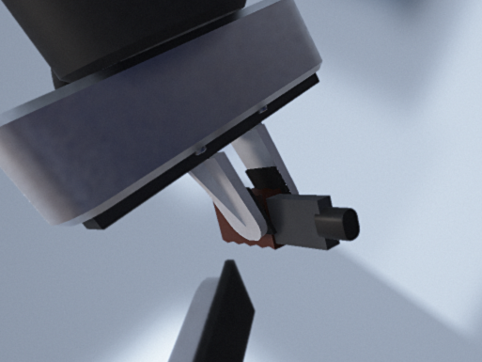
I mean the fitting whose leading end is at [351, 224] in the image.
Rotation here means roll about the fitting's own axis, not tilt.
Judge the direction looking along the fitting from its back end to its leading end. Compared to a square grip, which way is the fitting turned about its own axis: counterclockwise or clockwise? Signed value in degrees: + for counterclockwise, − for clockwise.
18
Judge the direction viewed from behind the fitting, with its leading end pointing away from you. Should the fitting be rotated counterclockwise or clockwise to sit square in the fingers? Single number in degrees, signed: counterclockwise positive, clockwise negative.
-18
